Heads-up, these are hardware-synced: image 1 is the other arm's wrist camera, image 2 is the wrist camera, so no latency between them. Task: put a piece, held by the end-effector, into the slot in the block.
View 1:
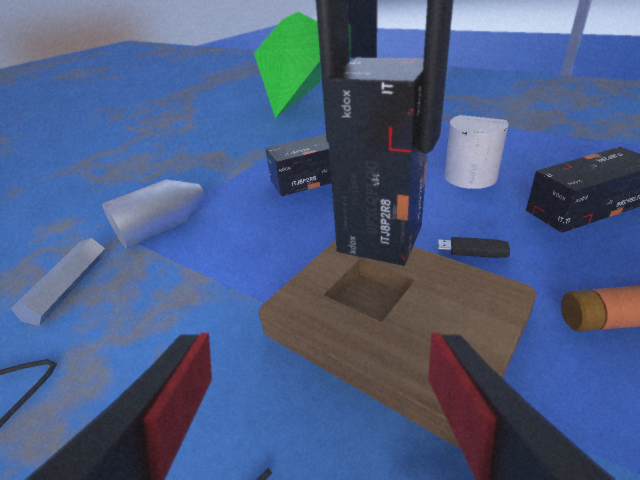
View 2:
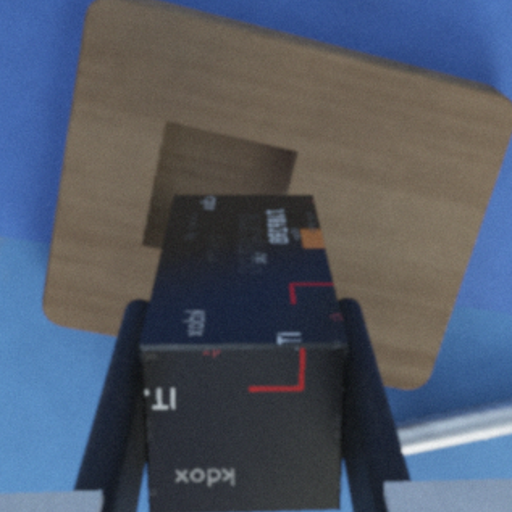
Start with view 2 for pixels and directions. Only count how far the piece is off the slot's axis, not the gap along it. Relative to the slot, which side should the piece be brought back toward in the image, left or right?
Left
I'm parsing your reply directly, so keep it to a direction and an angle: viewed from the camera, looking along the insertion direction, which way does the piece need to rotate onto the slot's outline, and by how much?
clockwise 13°
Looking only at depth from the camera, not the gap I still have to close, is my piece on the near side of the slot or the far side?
It's on the far side.
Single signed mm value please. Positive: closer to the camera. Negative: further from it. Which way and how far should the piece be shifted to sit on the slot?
2.4
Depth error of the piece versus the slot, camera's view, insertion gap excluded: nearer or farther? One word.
farther
